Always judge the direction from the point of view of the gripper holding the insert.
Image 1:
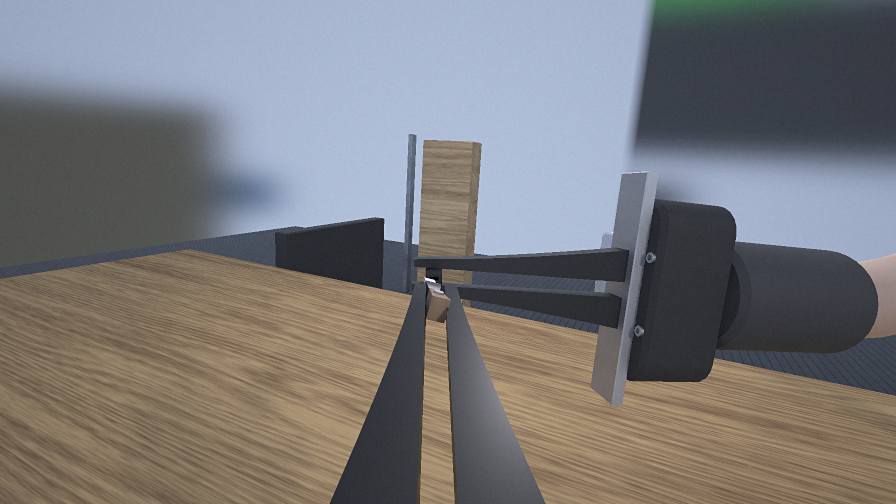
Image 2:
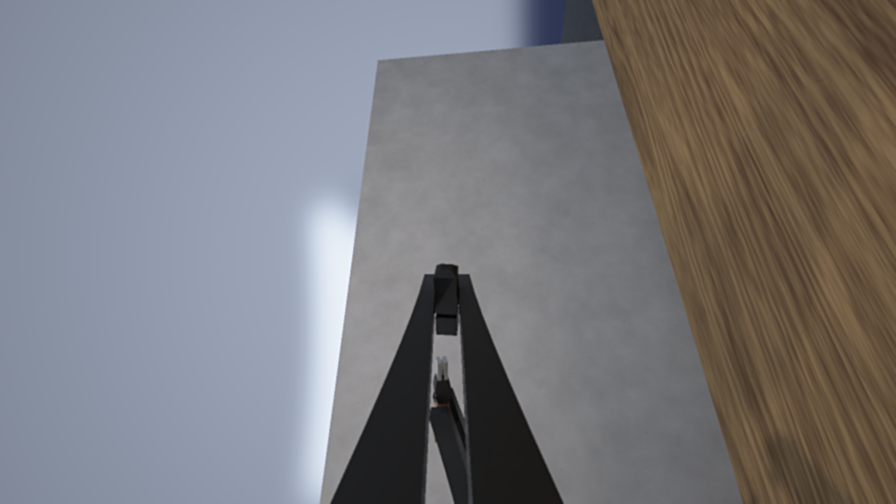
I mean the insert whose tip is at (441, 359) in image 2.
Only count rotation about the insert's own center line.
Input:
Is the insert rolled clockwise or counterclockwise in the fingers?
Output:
clockwise
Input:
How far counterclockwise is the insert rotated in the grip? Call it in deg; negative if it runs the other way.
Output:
-16
